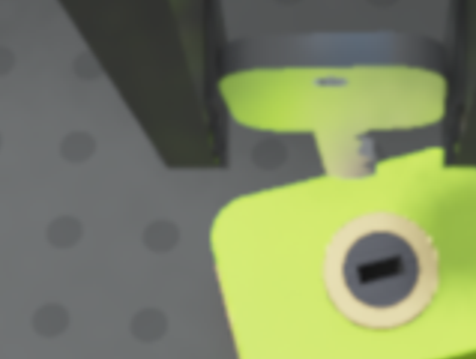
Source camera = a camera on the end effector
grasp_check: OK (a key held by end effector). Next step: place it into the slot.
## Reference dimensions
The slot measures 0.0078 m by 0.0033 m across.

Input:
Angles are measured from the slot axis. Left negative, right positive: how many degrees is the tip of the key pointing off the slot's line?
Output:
3°

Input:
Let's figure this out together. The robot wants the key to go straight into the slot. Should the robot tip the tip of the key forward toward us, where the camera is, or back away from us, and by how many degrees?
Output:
Forward toward us, 7 degrees.

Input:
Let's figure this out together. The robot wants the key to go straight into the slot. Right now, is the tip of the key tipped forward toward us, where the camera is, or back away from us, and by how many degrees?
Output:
Back away from us, 7 degrees.

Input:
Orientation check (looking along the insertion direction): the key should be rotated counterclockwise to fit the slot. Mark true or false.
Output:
True

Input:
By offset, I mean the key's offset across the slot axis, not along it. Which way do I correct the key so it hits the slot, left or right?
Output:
right

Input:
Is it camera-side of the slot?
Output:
No.

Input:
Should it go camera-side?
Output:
Yes.
